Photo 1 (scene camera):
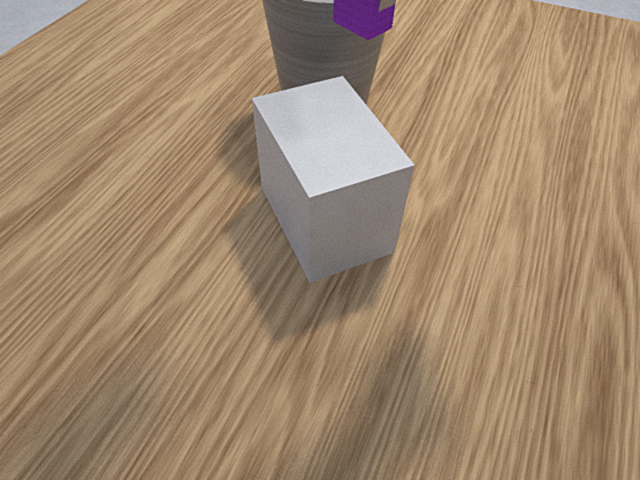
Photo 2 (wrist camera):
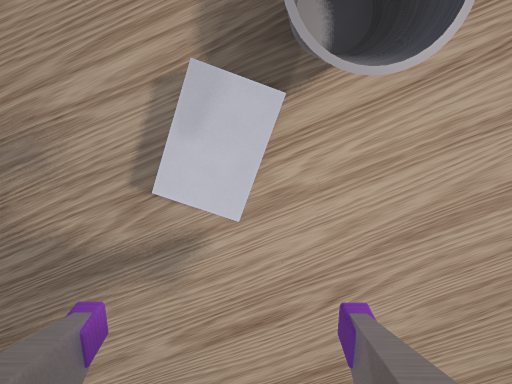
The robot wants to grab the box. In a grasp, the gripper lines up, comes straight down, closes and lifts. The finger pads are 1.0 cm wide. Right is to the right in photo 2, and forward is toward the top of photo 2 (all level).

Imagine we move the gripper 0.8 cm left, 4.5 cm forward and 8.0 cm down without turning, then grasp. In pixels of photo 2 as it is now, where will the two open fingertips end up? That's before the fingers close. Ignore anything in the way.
(143, 141) and (293, 142)

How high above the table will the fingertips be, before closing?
5.6 cm

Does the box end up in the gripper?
Yes
